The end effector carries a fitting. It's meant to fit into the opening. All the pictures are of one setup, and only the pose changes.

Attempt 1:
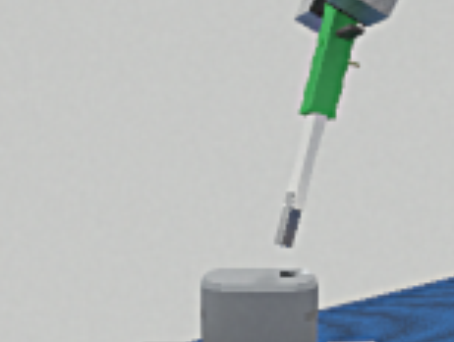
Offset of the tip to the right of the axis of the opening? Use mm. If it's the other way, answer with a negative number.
-0.9

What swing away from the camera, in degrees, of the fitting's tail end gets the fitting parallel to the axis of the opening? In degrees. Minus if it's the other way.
-12

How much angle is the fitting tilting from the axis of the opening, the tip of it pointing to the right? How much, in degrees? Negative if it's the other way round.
-14
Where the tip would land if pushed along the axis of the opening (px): x=283, y=269
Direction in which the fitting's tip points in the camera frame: [-0.25, 0.96, 0.12]

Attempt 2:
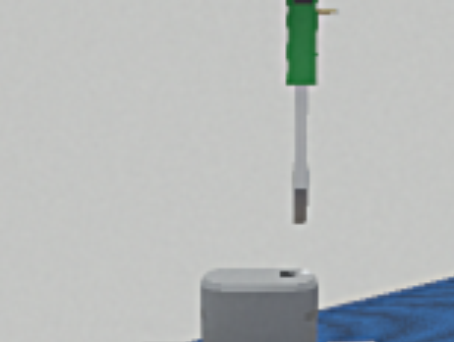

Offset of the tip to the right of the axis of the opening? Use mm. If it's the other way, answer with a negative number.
2.2

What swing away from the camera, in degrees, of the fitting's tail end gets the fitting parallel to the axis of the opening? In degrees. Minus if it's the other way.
11

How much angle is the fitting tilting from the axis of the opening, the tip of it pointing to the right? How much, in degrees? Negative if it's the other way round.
0
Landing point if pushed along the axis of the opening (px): x=299, y=275
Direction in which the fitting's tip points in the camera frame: [0.01, 0.87, 0.49]

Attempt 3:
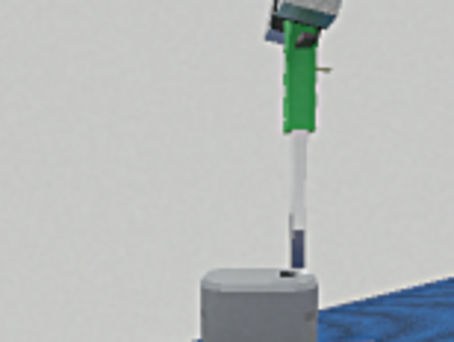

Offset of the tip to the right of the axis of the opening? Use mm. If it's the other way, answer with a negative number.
1.6

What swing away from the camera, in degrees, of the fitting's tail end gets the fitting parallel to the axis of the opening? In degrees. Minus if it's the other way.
-11

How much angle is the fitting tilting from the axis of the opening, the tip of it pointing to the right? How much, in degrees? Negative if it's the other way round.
0
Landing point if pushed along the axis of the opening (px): x=296, y=275
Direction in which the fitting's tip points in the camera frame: [-0.01, 0.99, 0.13]

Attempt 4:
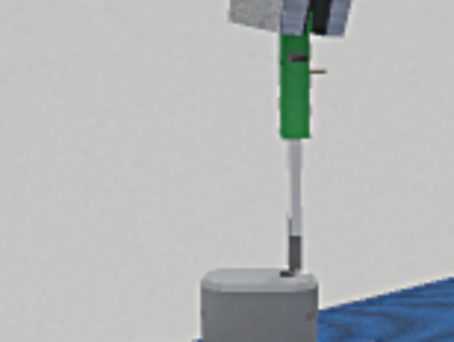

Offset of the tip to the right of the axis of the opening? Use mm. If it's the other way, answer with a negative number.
1.3

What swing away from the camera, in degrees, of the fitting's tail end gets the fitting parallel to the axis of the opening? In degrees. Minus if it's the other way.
6

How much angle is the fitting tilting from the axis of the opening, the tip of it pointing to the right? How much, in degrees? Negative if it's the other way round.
1
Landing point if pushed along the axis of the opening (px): x=294, y=269
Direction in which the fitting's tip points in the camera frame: [0.01, 0.91, 0.42]

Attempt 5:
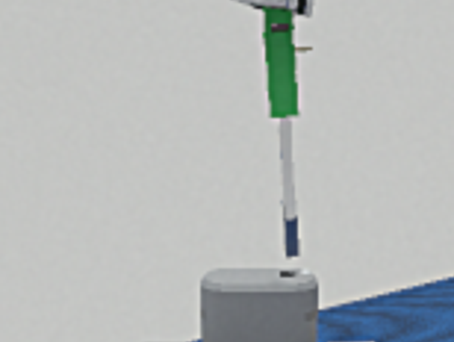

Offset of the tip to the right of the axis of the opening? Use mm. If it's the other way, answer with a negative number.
0.8

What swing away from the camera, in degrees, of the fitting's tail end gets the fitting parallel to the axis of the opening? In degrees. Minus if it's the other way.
-2

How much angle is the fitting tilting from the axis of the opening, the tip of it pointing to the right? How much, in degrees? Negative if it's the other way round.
4
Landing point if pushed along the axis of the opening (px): x=292, y=275
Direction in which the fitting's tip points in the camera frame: [0.07, 0.95, 0.29]

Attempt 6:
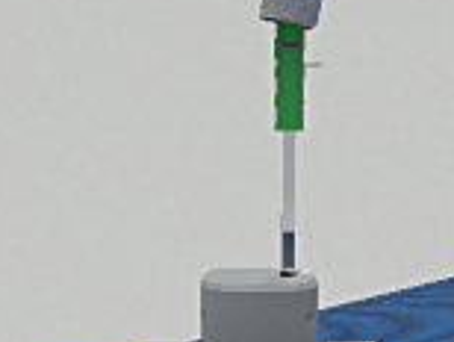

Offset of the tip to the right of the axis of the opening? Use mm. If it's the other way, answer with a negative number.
0.0

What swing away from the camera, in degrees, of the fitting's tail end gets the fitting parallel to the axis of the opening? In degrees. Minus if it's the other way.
0

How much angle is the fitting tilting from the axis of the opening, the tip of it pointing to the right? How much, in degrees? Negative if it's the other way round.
0
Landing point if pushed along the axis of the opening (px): x=288, y=273
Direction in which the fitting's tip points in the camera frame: [0.00, 0.95, 0.32]

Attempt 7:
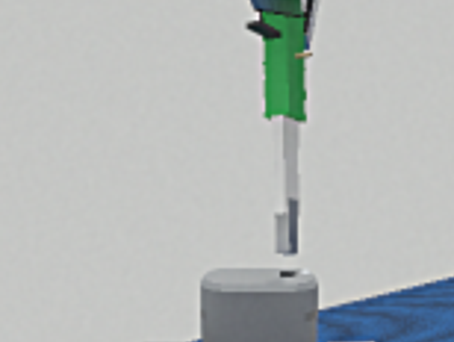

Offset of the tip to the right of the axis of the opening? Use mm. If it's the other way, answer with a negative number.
0.0

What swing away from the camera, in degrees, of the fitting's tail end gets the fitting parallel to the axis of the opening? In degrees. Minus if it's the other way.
-17

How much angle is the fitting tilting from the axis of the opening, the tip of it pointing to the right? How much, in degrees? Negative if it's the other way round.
1
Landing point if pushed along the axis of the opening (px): x=288, y=274
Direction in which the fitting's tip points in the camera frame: [0.02, 1.00, 0.03]

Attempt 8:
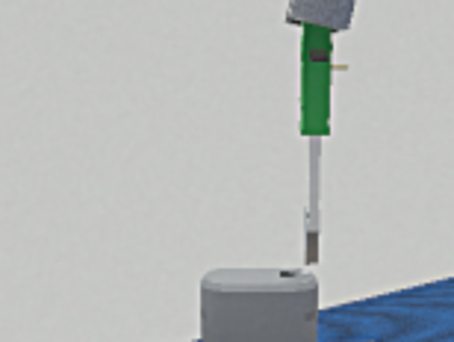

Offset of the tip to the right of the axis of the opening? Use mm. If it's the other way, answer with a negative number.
4.5

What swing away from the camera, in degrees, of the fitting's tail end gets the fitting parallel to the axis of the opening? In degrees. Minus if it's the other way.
10

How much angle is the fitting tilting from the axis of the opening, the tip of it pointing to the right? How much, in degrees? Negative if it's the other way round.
0
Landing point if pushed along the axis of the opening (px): x=311, y=267
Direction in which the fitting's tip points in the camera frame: [0.00, 0.88, 0.47]
